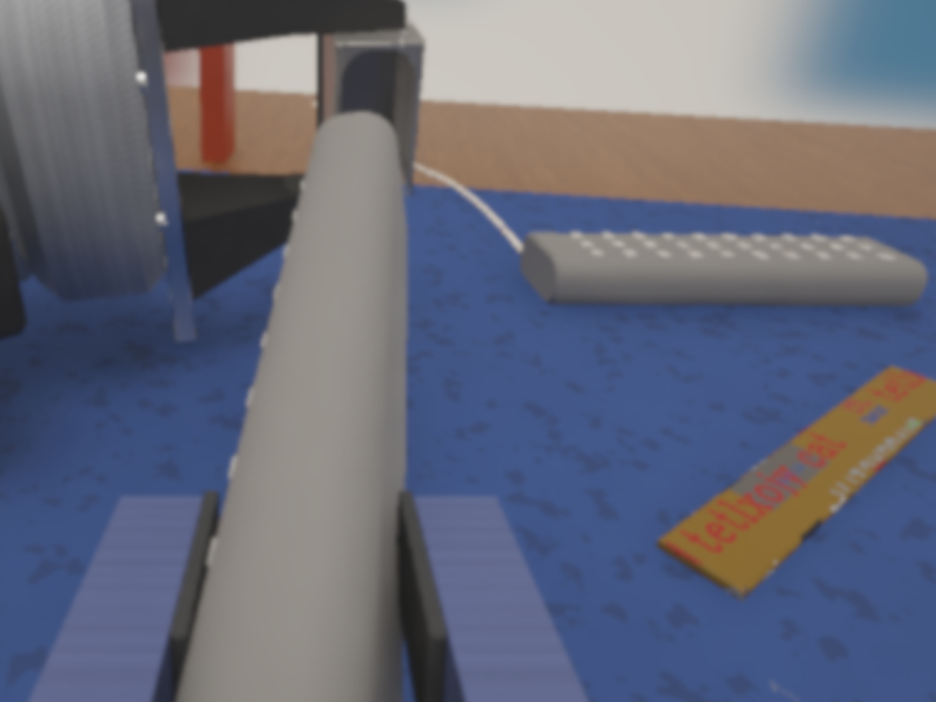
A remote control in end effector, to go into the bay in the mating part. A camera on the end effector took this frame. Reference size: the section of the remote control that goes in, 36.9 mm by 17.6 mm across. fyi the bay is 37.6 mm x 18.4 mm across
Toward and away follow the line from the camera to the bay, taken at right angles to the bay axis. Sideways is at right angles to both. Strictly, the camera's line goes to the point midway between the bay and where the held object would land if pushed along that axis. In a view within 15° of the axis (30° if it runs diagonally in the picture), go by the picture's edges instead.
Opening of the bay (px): (376, 126)
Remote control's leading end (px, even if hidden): (362, 190)
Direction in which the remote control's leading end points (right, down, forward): [0.11, -0.61, 0.78]
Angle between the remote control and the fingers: 21°
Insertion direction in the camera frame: [-0.08, -0.59, 0.80]
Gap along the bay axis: 28 mm
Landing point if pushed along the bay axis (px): (347, 141)
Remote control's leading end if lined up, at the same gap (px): (395, 174)
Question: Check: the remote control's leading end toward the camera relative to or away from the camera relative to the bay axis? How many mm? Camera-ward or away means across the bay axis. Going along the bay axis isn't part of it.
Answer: 1 mm away
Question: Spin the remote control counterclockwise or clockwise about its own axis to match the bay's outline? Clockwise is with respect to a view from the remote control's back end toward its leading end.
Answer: Clockwise
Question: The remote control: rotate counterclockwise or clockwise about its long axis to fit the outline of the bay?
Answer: Clockwise
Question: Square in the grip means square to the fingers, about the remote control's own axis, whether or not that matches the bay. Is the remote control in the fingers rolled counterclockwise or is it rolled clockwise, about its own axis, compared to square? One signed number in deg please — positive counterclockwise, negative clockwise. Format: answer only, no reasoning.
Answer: +10
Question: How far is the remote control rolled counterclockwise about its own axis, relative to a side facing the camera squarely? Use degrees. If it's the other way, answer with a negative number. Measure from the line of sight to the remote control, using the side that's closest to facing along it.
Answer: +13
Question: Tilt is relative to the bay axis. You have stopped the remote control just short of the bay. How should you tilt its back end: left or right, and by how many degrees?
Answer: Right, 11°
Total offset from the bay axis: 8 mm
